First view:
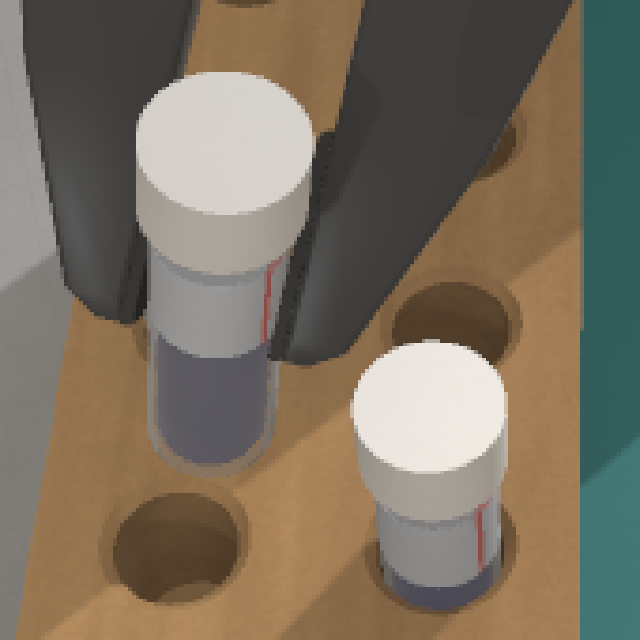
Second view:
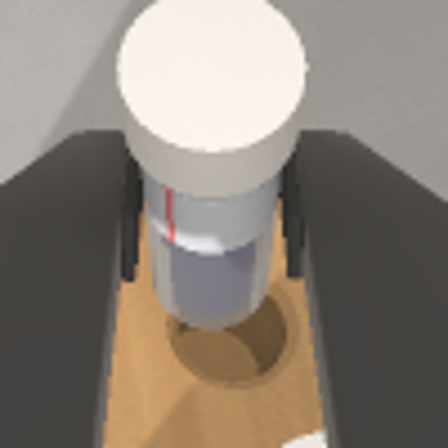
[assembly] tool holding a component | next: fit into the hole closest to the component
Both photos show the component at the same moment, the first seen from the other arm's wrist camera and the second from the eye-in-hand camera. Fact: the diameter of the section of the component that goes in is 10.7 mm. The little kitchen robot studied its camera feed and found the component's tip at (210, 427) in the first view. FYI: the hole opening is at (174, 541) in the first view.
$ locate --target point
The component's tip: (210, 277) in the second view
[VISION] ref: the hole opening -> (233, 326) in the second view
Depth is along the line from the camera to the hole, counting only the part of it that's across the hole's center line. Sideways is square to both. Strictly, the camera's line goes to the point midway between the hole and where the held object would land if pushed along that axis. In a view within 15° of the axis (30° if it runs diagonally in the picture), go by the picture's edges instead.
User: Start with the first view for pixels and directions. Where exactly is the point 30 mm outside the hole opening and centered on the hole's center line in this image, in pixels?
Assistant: (130, 354)
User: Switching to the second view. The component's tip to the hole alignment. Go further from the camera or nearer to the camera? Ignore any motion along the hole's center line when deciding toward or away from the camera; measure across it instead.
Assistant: Further
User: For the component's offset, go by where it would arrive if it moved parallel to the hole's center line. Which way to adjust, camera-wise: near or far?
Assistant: Far.
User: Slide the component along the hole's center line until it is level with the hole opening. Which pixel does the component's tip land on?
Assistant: (184, 337)
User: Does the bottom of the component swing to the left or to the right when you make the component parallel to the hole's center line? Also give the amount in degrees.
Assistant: 8° left
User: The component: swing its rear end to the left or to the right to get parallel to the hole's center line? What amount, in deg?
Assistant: 8° right
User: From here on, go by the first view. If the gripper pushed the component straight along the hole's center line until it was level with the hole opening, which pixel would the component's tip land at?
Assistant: (232, 536)
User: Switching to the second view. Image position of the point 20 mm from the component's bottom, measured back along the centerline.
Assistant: (211, 190)
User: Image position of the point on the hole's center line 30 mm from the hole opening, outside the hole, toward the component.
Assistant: (288, 218)
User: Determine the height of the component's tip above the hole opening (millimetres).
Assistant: 18.2
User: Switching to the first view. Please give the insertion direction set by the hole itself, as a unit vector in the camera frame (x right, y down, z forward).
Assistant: [0.03, 0.67, 0.75]
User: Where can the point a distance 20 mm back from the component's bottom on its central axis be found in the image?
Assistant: (217, 298)
